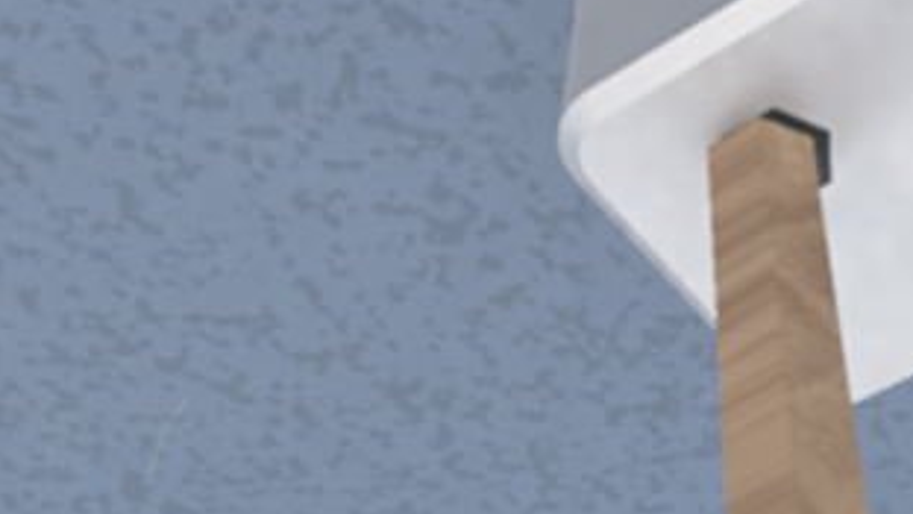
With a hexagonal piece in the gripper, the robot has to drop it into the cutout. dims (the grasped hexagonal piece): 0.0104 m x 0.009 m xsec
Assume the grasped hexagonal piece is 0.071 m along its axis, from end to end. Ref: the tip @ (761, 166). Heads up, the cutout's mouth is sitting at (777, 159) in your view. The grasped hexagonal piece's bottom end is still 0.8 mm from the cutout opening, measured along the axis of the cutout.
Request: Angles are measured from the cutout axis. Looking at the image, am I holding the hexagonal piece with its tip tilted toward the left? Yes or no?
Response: Yes
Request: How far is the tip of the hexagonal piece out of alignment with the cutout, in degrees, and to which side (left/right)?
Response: 2 degrees, left
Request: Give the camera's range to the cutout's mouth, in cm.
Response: 13.1 cm
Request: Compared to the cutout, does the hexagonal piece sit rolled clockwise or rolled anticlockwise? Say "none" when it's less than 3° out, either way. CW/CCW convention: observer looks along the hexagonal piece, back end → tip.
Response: none
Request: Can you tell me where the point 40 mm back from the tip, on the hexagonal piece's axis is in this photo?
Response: (795, 494)
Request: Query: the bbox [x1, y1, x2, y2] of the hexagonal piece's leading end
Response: [707, 116, 815, 214]
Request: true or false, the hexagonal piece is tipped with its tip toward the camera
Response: false
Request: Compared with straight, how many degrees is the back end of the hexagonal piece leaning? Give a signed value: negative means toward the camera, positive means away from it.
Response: -3°
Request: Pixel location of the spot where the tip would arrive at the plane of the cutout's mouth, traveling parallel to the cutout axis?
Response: (761, 161)
